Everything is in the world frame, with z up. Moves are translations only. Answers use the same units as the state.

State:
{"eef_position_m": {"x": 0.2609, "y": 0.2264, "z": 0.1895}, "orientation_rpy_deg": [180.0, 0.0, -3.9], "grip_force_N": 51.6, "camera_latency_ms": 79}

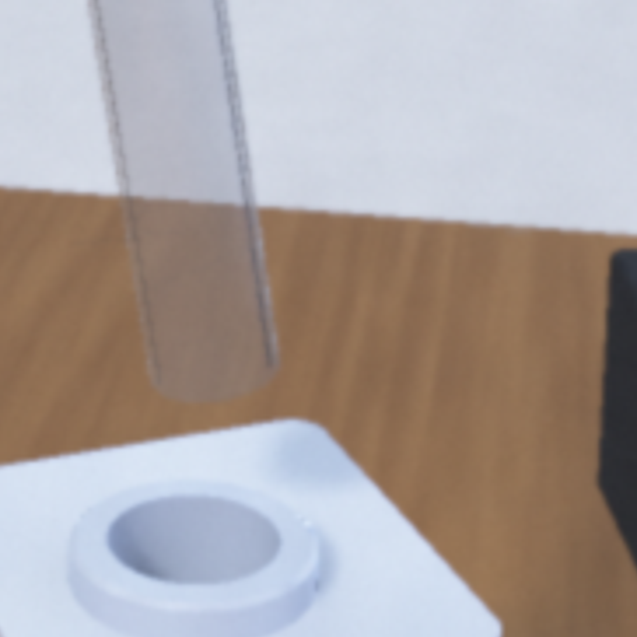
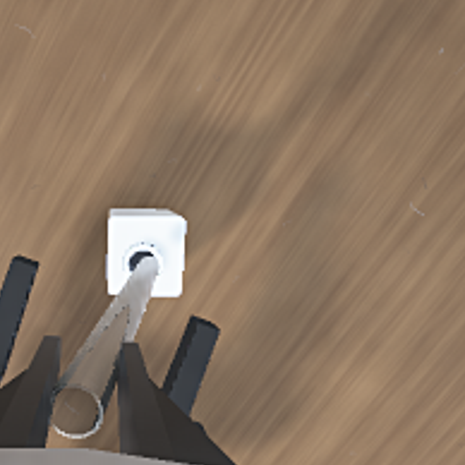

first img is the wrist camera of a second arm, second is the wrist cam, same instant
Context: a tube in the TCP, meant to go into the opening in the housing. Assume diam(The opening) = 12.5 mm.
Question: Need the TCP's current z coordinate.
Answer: 0.1895

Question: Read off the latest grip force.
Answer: 51.6 N
